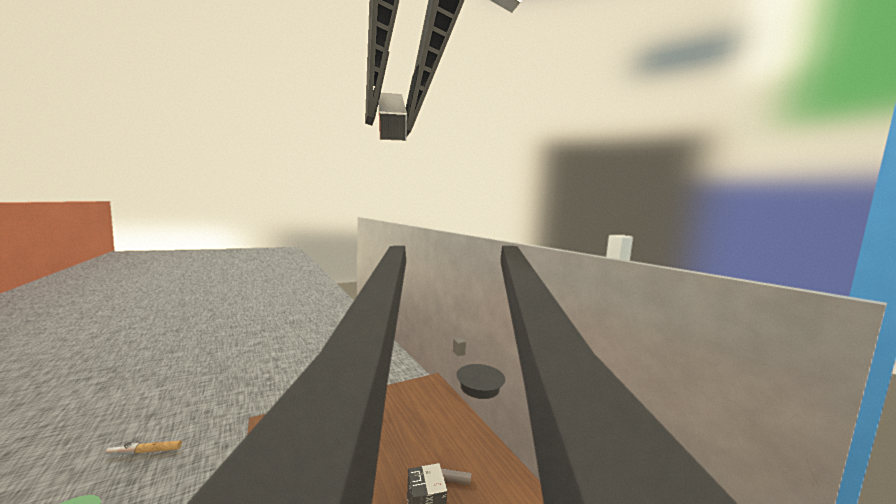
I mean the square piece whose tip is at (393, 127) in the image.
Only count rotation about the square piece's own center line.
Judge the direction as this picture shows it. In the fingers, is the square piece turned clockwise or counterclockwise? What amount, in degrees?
17 degrees counterclockwise
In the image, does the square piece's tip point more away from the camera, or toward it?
toward
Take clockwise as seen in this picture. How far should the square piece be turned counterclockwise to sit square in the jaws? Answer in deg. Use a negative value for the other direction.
-17
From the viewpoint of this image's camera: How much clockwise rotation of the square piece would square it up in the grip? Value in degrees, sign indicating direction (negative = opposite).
17
